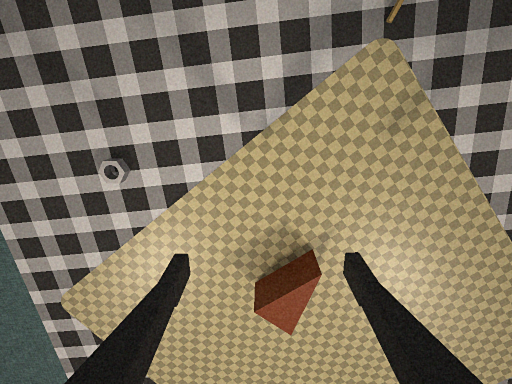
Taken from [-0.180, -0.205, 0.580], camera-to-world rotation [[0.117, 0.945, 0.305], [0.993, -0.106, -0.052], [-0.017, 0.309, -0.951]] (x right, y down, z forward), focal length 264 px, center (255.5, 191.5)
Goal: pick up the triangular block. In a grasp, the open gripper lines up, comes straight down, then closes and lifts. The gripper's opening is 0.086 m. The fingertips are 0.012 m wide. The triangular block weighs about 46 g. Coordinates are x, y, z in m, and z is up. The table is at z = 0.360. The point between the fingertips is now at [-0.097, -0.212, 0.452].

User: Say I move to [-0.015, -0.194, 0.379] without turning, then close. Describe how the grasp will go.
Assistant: It's held firmly, and lifts cleanly.

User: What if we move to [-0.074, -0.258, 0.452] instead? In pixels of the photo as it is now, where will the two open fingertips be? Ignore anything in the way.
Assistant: [120, 304] and [264, 304]

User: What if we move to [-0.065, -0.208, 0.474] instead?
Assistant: [197, 339] and [363, 339]
